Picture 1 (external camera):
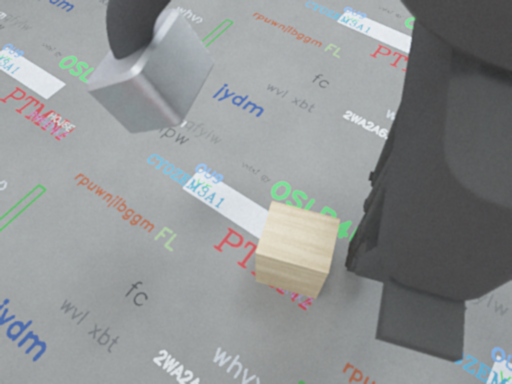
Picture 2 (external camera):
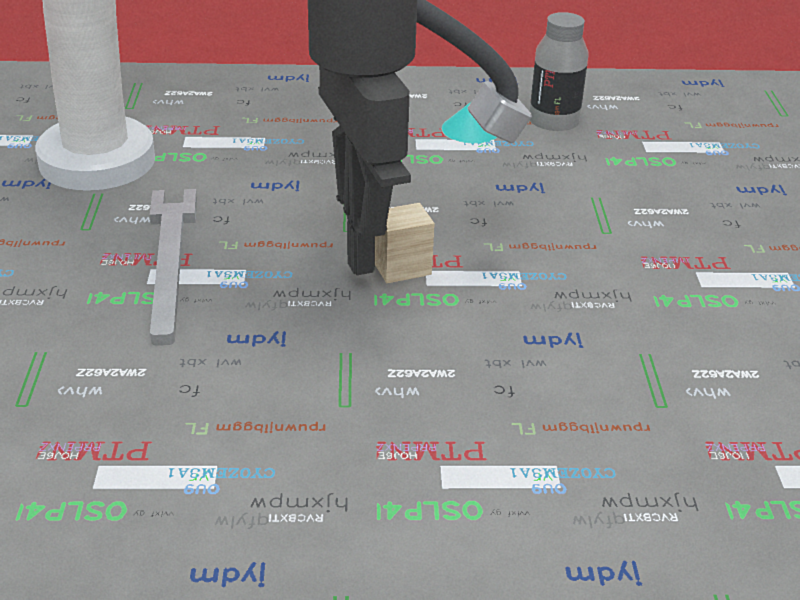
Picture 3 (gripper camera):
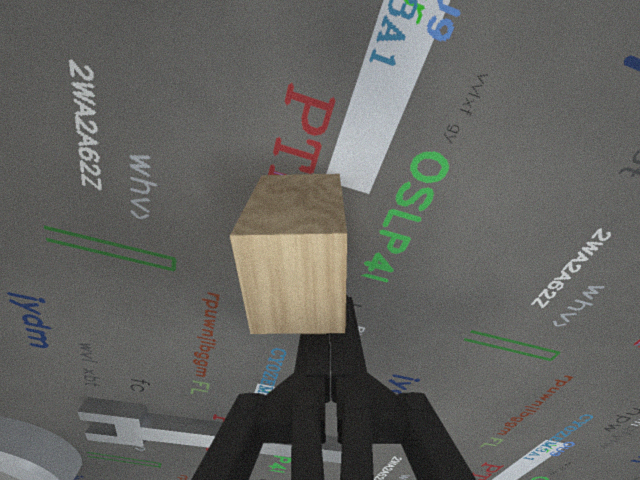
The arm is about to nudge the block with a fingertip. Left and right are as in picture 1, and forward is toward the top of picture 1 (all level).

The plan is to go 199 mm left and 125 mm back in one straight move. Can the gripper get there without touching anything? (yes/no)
no
